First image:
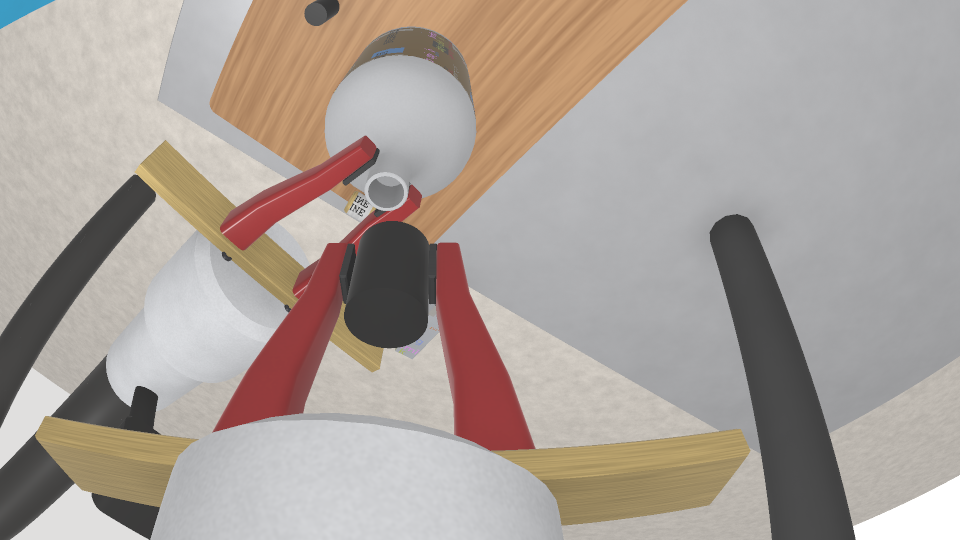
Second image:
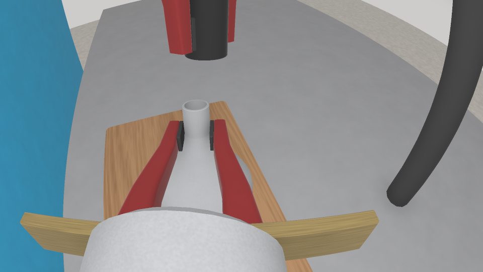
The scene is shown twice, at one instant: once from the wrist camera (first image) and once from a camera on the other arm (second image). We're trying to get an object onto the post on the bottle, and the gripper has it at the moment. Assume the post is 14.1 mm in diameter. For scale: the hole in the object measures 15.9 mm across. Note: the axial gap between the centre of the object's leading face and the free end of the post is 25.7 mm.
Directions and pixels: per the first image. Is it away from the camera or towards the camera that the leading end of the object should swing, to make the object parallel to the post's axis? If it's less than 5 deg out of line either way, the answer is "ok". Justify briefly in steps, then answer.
If it were straight, the object would be seen about 35° from end-on
It's seen about 37° from end-on
Its tail end leans 37 - 35 = 2° away from the camera, so its leading end points towards the camera
So: ok
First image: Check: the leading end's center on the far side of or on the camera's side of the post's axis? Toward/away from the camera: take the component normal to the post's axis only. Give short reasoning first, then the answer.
The first image: leading end at (394, 250), post at (386, 192)
The second image: leading end at (206, 54), post at (195, 104)
Let g be the gap along the axis, d the offset away from the first image's camera, and s the offset to the right in the first image
s ≈ 5.4 mm
In the first image it looks 15.4 mm out along the axis: 0.48 g + 0.88 d - 0.03 s = 15.4
In the second image it looks 23.3 mm out along the axis: 0.91 g - 0.35 d + 0.23 s = 23.3
Solving: g = 25.7 mm, d = 3.7 mm
So: far side
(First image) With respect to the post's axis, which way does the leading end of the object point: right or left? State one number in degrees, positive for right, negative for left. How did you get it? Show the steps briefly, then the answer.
Leading end at (394, 250)
20 mm back along its center line: (388, 298)
If it were straight, that would be at (388, 296)
The difference has a component of 0.5 px right
At about 4.01 px/mm, that's 0.5 / 4.01 = 0.1 mm
Its tail end leans asin(0.1 / 20) = 0° that way
So: 0
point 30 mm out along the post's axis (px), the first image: (375, 245)
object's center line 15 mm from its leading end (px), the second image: (206, 23)
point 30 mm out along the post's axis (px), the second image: (192, 46)
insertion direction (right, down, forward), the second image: [-0.01, 0.85, 0.52]
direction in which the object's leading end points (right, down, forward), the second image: [-0.04, 0.84, 0.54]
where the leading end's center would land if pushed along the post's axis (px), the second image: (208, 103)
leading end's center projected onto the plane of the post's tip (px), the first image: (400, 204)
